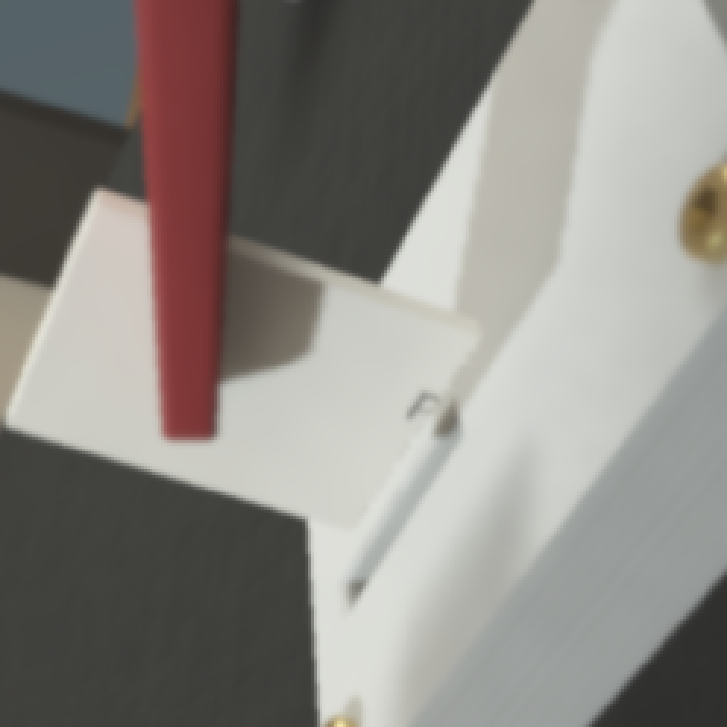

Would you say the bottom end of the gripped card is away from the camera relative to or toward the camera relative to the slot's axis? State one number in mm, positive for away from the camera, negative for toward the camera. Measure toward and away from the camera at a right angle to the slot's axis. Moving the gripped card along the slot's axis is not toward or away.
-14.2
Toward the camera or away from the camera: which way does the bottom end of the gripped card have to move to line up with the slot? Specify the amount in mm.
Away, 14.2 mm
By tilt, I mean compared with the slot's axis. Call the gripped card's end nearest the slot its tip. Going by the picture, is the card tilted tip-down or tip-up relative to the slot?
tip-down
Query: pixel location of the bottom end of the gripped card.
(413, 432)
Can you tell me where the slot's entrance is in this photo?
(396, 514)
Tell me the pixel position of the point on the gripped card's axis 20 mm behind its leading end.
(189, 359)
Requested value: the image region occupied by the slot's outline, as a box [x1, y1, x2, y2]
[341, 403, 459, 615]
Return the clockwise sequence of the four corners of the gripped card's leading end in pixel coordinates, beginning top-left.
(479, 320), (482, 337), (352, 532), (352, 515)
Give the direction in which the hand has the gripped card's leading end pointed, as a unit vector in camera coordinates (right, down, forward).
[0.93, 0.30, 0.22]
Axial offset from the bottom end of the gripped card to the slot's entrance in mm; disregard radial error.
5.7 mm
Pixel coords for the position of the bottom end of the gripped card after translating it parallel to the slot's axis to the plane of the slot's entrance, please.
(474, 448)
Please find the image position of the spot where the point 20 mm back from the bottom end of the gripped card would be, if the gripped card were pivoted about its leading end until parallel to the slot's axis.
(186, 372)
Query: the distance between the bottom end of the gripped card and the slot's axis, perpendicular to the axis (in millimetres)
16.0 mm
